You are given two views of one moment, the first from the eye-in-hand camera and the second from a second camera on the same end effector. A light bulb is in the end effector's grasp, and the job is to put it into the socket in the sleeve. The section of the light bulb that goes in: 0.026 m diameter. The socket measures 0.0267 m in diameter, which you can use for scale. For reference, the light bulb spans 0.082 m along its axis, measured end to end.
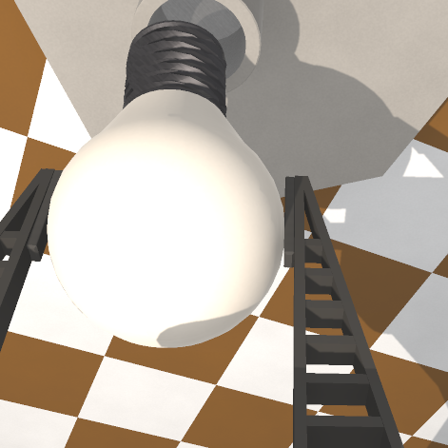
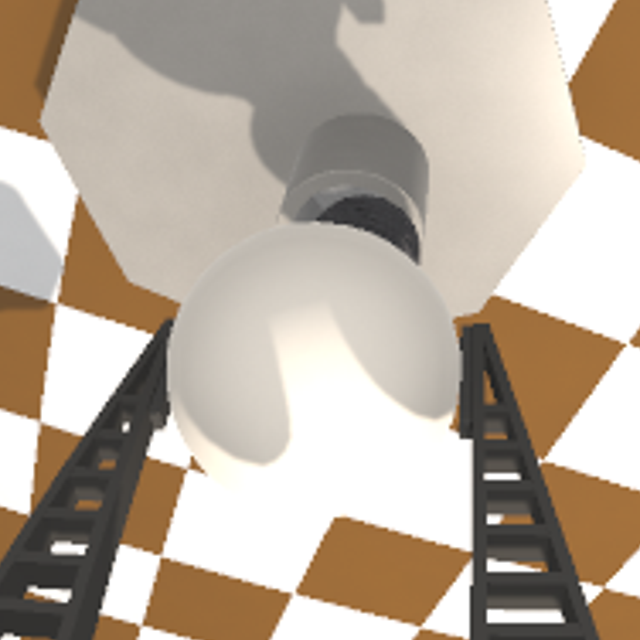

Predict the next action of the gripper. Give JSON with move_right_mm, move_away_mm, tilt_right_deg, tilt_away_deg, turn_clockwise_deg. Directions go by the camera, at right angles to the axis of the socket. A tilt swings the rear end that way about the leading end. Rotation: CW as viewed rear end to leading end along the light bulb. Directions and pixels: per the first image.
{"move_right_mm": 4.0, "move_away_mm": -2.2, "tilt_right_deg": -6, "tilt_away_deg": -10, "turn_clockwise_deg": 0}
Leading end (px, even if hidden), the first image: (177, 57)
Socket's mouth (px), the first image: (196, 42)
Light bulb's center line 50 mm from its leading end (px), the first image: (170, 206)
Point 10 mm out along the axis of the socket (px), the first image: (192, 61)
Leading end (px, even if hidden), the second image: (366, 246)
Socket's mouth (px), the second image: (349, 235)
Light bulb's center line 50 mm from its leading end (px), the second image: (321, 351)
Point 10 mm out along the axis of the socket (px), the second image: (345, 259)
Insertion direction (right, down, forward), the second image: [-0.01, -0.70, 0.72]
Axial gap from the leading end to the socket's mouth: 6 mm
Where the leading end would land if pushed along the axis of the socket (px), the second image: (368, 231)
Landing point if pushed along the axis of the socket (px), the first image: (180, 45)

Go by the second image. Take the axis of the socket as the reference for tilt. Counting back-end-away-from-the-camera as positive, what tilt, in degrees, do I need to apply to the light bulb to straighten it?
10 degrees

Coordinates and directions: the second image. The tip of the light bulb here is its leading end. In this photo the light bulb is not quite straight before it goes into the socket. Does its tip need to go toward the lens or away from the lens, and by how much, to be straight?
Toward the lens, 10°

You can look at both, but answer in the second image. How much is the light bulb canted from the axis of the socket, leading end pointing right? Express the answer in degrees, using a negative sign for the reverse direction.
6

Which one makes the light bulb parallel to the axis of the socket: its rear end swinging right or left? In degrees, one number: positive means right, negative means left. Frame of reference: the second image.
6

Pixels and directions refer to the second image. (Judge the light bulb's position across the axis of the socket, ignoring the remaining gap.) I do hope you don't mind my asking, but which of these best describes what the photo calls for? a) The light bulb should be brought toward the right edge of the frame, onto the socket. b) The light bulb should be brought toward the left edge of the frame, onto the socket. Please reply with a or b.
b
